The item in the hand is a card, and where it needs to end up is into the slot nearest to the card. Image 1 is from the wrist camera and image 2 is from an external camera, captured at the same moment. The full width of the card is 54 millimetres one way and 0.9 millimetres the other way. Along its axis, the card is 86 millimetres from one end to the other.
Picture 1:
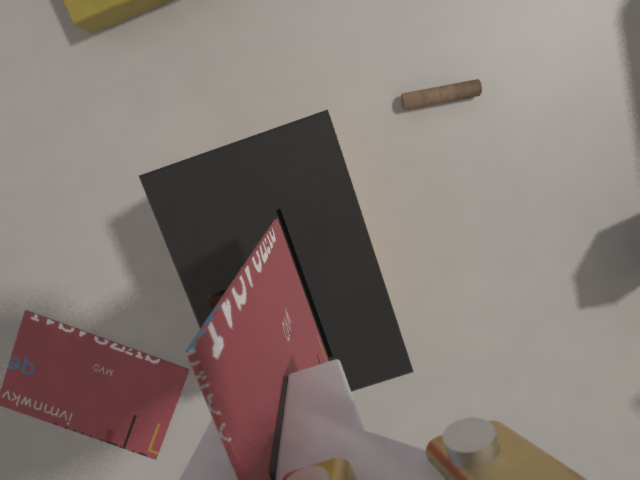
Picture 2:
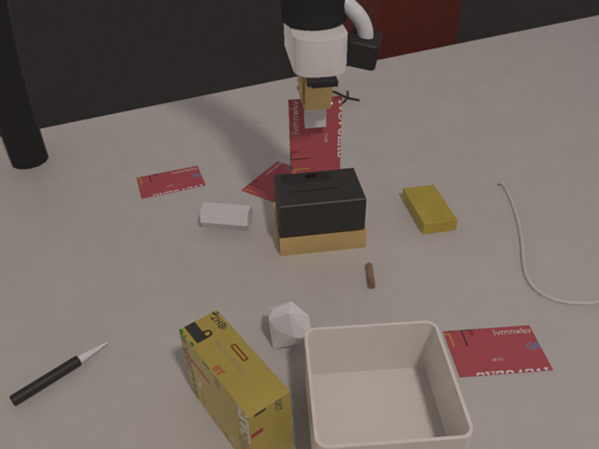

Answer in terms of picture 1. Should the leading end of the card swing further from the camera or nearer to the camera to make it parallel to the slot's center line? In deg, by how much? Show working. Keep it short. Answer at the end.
If it were straight, the card would be seen about 19° from end-on
It's seen about 19° from end-on
Its back end leans 19 - 19 = 0°
Answer: 0°

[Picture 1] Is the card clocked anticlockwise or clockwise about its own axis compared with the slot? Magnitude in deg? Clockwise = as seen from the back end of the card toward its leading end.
0°

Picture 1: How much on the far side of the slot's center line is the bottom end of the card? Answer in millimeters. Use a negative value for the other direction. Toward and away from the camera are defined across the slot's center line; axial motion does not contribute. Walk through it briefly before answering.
Picture 1: leading end at (308, 308), slot at (305, 285)
Picture 2: leading end at (315, 171), slot at (315, 189)
Let g be the gap along the axis, d the offset away from picture 1's camera, and s the offset to the right in picture 1
s ≈ 1.5 mm
In picture 1 it looks 6.3 mm out along the axis: 0.28 g + 0.96 d - 0.02 s = 6.3
In picture 2 it looks 20.0 mm out along the axis: 0.83 g + 0.14 d - 0.54 s = 20.0
Solving: g = 25.2 mm, d = -0.8 mm
Answer: -0.8
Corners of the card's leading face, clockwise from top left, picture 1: (276, 224), (279, 223), (338, 386), (335, 387)
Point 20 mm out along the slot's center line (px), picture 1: (303, 304)
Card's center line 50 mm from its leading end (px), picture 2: (315, 130)
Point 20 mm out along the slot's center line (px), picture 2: (315, 174)
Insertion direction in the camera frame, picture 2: [0.02, 0.79, 0.61]
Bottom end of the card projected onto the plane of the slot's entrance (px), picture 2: (315, 190)
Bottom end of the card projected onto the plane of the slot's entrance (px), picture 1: (309, 283)

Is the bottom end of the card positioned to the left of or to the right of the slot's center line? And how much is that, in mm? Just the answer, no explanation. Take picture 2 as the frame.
Right, 0.4 mm
